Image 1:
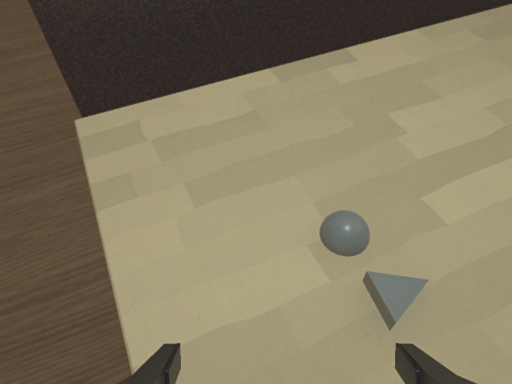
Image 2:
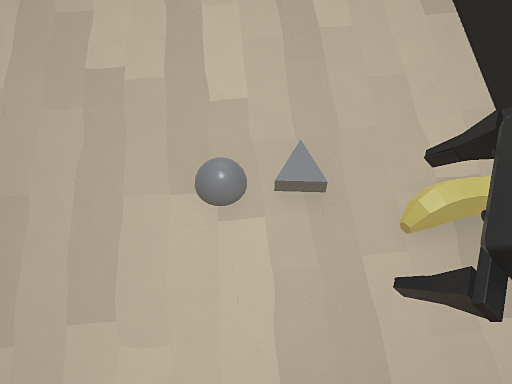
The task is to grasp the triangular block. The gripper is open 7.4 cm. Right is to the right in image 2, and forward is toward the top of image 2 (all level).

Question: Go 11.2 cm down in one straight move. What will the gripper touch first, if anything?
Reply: Nothing
